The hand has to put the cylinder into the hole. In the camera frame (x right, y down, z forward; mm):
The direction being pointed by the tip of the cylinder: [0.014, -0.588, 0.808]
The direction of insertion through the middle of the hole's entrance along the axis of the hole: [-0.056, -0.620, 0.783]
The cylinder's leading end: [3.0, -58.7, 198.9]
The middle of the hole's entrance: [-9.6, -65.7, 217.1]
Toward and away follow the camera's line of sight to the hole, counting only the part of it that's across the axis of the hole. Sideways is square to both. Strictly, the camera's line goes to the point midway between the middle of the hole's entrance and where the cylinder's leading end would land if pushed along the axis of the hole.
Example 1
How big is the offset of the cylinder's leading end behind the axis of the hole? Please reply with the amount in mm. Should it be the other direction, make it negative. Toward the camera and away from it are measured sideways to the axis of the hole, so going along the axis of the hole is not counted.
-4.6
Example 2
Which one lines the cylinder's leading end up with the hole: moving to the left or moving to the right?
Left
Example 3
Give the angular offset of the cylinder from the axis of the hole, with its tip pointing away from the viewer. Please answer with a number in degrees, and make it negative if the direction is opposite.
3
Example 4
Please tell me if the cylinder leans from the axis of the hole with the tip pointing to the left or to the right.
Right
